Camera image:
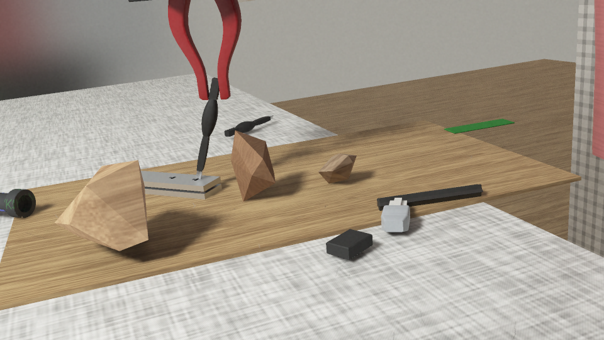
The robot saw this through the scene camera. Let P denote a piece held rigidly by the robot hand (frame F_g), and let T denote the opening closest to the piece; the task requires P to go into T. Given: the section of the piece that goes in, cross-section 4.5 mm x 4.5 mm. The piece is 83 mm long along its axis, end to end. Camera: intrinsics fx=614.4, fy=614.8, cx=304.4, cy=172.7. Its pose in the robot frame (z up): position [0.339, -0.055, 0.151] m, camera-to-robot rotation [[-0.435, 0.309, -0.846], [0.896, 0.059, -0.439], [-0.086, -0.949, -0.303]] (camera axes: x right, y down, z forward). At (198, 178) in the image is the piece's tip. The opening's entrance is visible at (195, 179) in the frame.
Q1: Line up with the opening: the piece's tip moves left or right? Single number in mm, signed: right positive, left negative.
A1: -2.8
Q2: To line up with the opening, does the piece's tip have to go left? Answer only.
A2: yes
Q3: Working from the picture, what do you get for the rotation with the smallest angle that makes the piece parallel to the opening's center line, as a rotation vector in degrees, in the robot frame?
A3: [14, 11, 0]
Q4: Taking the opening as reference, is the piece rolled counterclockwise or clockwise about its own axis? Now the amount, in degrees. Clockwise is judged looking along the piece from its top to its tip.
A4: Hard to tell from this view: probably between 30.0° clockwise and 54.0° counterclockwise. A closer look or another angle would help.
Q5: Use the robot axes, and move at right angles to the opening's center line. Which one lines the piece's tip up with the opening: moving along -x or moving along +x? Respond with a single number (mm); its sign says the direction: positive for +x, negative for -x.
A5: 1.3
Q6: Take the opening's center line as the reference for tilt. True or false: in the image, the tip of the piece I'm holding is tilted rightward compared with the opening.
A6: False
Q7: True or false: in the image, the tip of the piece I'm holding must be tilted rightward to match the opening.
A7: True
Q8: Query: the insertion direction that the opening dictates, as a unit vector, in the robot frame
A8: [0.00, 0.00, -1.00]
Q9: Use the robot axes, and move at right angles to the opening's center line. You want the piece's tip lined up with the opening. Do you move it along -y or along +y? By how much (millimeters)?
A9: -y, 2.5 mm
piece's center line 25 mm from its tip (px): (203, 148)
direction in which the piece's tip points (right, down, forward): [-0.22, 0.95, 0.24]
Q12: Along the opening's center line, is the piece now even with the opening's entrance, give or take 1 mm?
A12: yes
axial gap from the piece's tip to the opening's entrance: 1.0 mm
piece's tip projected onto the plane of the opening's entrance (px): (198, 179)
